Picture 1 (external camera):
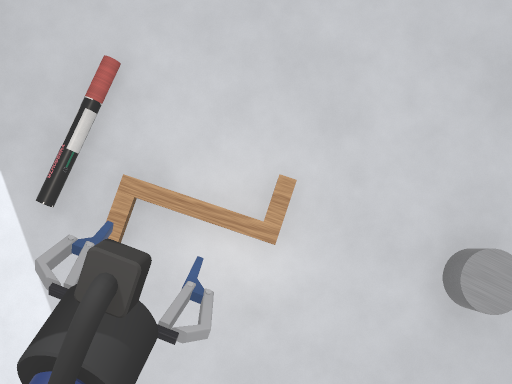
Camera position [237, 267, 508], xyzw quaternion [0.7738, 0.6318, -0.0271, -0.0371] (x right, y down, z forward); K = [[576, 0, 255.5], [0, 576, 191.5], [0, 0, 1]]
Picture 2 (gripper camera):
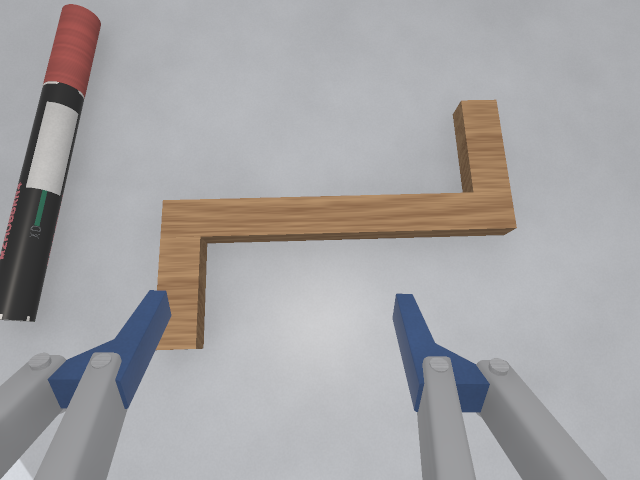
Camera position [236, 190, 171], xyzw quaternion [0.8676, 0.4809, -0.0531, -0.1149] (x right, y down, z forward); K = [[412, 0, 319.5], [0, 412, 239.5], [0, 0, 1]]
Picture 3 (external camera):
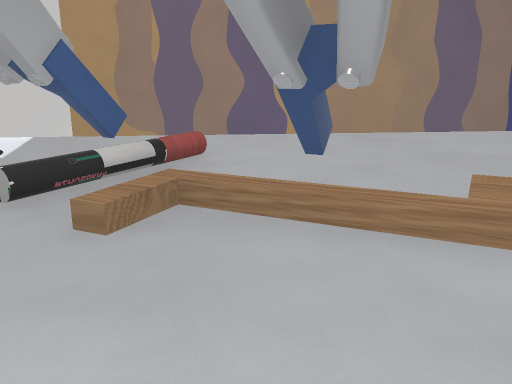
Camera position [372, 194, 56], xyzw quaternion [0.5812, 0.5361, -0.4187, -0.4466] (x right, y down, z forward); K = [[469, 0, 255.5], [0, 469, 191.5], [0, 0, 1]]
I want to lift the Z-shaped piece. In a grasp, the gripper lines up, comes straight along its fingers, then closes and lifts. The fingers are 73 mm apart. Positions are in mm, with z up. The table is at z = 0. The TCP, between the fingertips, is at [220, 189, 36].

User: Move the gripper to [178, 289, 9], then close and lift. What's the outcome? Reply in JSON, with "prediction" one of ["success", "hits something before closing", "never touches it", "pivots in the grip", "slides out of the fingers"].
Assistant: {"prediction": "success"}

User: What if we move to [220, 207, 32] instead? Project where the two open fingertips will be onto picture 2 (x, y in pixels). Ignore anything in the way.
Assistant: [220, 277] and [433, 280]

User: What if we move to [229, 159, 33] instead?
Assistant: [99, 381] and [330, 384]

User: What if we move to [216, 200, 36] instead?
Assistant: [193, 275] and [414, 278]

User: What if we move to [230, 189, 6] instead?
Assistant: [207, 334] and [394, 337]

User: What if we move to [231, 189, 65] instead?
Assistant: [152, 331] and [441, 335]
